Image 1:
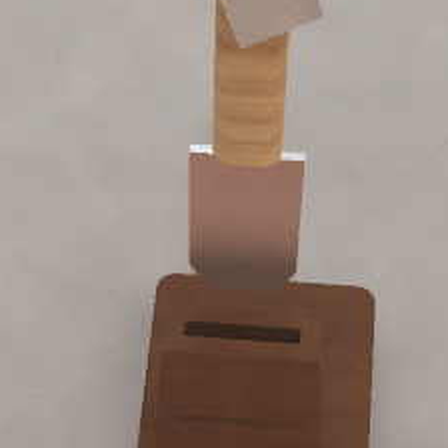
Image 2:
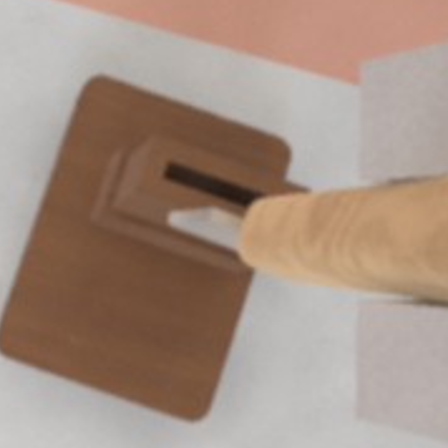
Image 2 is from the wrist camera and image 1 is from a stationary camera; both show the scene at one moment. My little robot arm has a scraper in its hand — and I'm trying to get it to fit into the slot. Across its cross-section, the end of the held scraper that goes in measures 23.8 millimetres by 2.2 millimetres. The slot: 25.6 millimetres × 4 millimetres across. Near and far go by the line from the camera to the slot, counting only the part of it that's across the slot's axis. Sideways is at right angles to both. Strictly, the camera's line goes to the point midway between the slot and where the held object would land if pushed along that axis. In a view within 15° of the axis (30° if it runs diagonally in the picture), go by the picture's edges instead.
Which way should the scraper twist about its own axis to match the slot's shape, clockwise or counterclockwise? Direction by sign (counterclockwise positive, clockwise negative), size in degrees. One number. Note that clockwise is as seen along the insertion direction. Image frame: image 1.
1
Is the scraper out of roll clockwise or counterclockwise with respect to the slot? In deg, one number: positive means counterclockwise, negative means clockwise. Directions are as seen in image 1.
-1
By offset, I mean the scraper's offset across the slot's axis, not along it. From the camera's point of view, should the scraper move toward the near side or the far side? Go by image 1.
Toward the near side.
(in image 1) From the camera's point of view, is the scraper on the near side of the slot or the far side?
The far side.
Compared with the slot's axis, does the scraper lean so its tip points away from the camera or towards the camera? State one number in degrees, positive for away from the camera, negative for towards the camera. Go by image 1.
-6
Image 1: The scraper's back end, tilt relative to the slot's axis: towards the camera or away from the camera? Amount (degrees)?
6° away
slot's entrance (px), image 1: (242, 332)
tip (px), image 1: (241, 287)
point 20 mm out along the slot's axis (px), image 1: (244, 279)
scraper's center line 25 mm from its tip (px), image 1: (245, 209)
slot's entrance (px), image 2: (224, 189)
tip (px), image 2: (215, 239)
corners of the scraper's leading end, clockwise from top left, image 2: (179, 222), (252, 250), (250, 255), (177, 227)
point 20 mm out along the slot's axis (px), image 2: (255, 174)
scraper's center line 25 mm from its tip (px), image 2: (250, 239)
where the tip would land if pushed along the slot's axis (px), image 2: (212, 240)
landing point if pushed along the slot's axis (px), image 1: (241, 292)
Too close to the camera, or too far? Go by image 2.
Too close.
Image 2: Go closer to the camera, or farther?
Farther.
